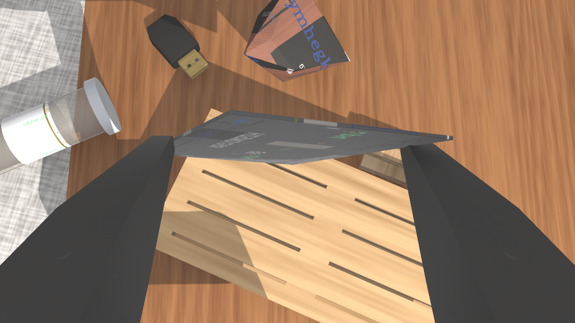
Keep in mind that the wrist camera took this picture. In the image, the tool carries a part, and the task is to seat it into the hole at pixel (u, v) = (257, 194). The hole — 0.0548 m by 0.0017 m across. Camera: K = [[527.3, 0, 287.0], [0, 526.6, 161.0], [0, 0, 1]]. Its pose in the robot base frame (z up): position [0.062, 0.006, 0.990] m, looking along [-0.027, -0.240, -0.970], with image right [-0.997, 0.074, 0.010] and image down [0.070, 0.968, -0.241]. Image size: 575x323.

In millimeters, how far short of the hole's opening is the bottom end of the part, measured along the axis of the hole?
Can't tell exactly from nearly end-on: about 36 to 60 mm. A look from the side would help.
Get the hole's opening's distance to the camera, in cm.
23.8 cm
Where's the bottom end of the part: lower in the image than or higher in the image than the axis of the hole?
higher
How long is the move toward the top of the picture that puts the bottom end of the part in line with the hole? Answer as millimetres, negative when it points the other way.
-3
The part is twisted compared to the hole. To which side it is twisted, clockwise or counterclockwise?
Counterclockwise
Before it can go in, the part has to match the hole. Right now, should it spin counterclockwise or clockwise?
clockwise
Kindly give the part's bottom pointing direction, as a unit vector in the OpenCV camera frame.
[-0.42, 0.07, 0.90]
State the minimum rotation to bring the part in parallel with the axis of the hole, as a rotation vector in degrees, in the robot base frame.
[11, 24, 0]
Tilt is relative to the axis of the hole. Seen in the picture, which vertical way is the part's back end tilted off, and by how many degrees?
Down, 8°
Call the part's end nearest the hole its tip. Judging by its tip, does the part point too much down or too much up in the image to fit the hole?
up
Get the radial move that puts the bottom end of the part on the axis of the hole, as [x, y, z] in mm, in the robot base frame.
[-9.3, 4.1, 0.0]
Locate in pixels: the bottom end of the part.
[223, 158]
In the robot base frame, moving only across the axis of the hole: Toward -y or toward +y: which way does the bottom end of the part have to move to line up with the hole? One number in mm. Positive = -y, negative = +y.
-4
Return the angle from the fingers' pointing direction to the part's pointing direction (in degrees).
47
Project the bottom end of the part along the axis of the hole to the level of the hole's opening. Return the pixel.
[236, 186]
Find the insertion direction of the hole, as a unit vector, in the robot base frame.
[0.00, 0.00, -1.00]
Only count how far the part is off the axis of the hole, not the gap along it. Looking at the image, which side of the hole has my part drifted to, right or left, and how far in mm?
Left, 10 mm
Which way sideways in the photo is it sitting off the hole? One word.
left
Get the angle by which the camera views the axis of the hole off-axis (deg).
11
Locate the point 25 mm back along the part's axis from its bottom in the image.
[248, 152]
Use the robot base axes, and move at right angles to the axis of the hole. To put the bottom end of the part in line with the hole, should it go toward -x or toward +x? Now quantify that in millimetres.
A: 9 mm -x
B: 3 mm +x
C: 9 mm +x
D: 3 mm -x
A
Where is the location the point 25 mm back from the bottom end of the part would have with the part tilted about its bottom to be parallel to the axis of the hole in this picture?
[215, 138]
